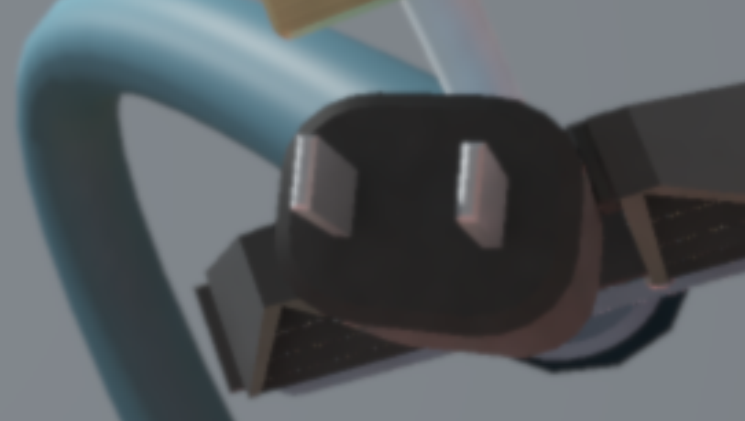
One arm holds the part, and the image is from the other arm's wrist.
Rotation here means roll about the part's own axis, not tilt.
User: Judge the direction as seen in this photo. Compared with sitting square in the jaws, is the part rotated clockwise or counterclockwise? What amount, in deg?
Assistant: clockwise, 23.8 degrees
